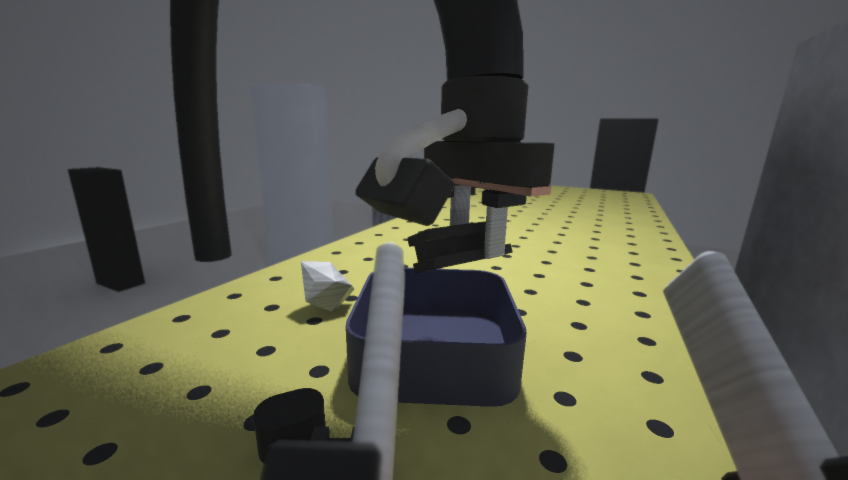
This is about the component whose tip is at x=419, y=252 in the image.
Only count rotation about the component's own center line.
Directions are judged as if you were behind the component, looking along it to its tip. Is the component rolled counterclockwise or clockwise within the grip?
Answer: Clockwise
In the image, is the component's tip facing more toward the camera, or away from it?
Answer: Toward
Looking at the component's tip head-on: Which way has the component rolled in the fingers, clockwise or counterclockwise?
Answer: Counterclockwise
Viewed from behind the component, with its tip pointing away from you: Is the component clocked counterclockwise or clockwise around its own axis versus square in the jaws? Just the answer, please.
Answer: Clockwise
